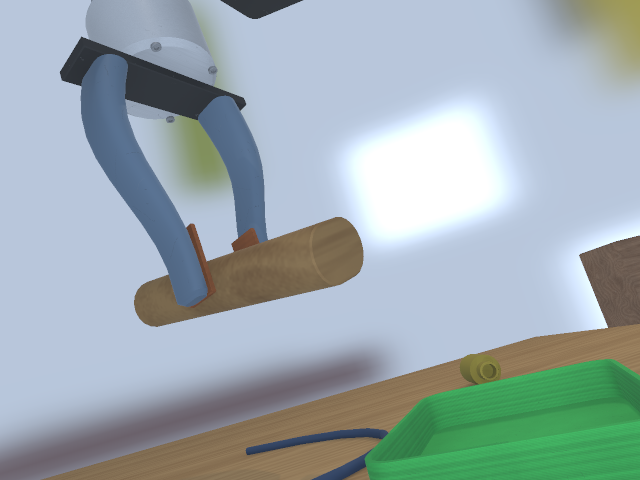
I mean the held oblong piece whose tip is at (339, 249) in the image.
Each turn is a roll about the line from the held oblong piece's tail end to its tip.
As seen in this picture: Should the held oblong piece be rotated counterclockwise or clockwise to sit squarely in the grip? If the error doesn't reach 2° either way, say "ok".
Clockwise

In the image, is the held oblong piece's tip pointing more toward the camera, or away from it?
Toward
